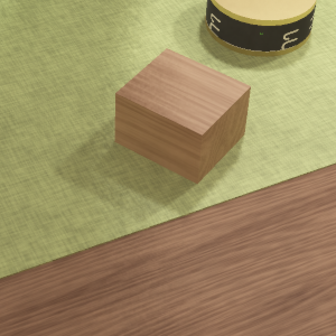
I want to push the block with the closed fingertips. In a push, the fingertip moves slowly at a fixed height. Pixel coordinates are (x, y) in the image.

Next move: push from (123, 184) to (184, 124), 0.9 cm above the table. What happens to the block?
It slides along with almost no turn.
